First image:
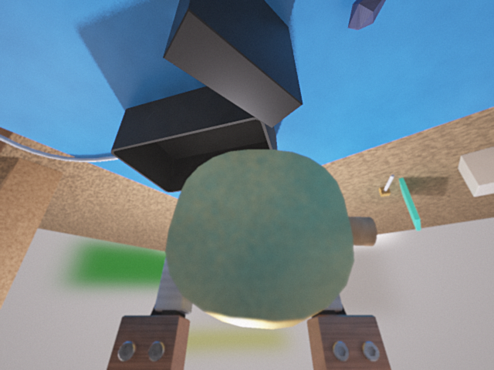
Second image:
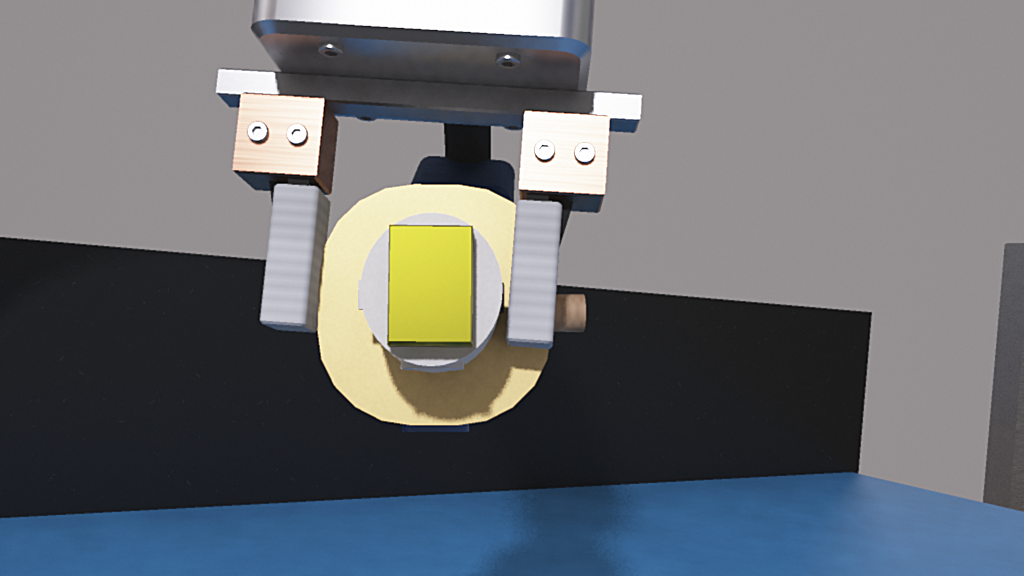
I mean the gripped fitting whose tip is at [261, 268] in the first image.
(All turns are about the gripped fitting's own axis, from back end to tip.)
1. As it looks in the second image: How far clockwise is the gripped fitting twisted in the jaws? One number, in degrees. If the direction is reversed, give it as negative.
-4
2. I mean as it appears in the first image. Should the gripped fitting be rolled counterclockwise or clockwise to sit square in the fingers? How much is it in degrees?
4 deg counterclockwise
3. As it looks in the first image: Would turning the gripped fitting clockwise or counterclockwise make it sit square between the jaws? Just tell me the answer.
Counterclockwise
